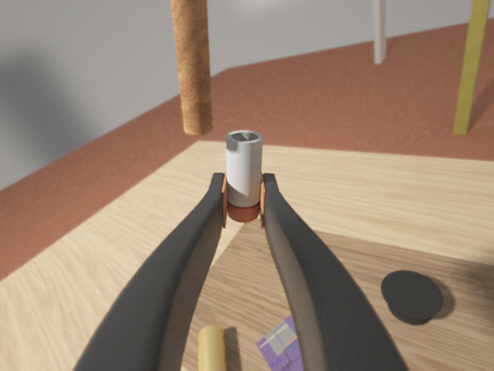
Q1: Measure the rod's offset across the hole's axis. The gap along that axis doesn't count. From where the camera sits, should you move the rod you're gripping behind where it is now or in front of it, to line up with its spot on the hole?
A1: Behind

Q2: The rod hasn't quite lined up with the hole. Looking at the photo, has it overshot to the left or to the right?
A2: It has overshot to the left.

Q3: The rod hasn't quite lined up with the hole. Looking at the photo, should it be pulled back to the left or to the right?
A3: It should be pulled back to the right.

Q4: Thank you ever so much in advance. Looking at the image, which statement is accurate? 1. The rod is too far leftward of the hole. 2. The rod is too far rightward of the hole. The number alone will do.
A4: 1
